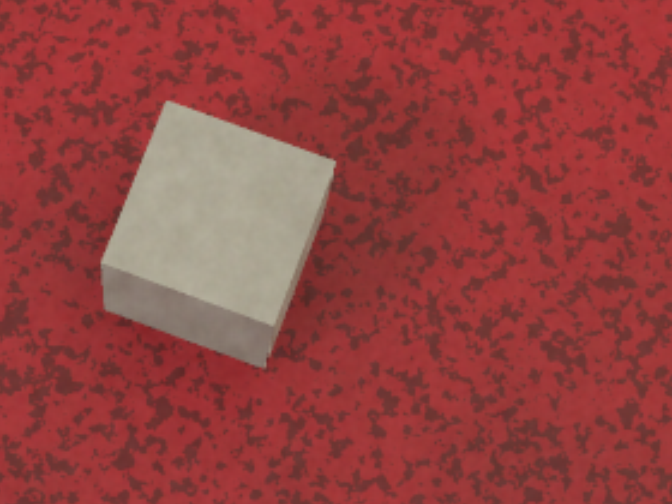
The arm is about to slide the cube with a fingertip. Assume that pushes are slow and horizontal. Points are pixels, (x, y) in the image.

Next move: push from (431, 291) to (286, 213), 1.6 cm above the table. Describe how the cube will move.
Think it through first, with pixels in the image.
In the image, it goes mostly left.
The center of mass is at (216, 237). Projected to the push's height, it's at (217, 229).
The push's line passes above the center of mass.
Pushing left, above the center of mass, turns it counterclockwise.
Answer: It slides, and turns counterclockwise by about 25° (seen from above).
